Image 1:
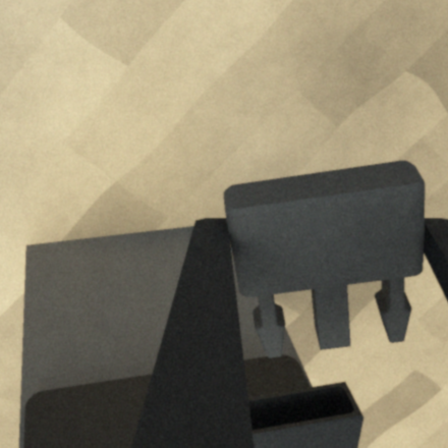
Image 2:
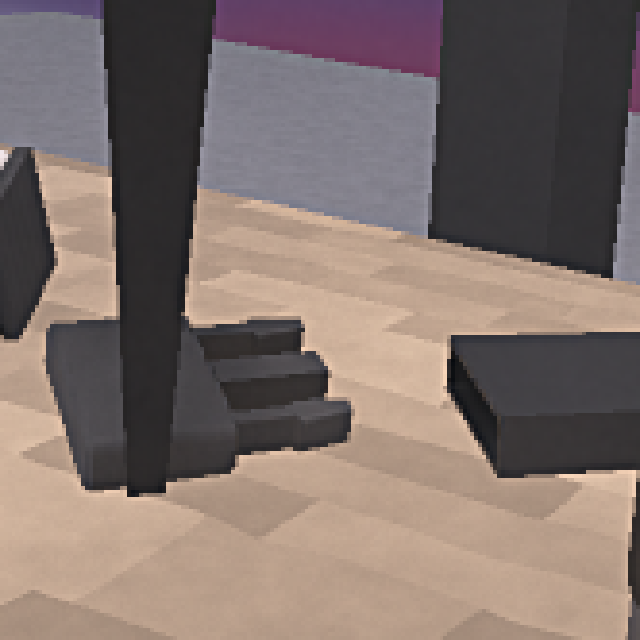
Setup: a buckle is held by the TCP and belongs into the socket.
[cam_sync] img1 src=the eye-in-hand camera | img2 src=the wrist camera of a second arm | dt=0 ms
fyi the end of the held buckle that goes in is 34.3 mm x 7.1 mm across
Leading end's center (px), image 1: (332, 337)
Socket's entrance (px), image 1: (282, 409)
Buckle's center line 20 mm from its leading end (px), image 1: (327, 272)
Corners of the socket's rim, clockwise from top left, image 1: (209, 407), (342, 385), (356, 412), (217, 436)
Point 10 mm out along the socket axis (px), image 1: (285, 381)
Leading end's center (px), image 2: (322, 377)
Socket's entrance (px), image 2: (471, 403)
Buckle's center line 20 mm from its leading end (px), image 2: (209, 389)
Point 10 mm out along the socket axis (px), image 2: (416, 405)
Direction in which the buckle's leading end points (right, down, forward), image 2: [0.86, -0.04, 0.51]
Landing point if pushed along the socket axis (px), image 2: (460, 372)
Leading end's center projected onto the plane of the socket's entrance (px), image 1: (320, 411)
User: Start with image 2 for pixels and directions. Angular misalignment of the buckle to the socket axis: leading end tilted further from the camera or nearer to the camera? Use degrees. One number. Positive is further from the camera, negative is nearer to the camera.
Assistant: +10
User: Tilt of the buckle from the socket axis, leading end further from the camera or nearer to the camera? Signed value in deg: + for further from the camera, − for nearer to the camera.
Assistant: +10
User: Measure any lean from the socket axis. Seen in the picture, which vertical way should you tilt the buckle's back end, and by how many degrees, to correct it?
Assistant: Up, 4°
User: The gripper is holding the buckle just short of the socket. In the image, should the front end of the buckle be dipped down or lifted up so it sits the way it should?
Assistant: down
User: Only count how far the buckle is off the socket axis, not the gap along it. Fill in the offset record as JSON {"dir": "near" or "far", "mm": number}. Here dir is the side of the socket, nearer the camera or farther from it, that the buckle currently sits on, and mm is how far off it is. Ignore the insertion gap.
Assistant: {"dir": "far", "mm": 8}
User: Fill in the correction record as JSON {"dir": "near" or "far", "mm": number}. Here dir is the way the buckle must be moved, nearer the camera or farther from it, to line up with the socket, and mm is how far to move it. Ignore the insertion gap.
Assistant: {"dir": "near", "mm": 8}
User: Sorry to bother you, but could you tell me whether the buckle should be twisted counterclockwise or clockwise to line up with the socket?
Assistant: Counterclockwise
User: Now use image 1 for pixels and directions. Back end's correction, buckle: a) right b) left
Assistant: a
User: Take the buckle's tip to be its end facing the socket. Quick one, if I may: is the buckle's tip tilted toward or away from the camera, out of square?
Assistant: Away
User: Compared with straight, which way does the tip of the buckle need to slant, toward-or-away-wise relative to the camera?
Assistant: Toward the camera
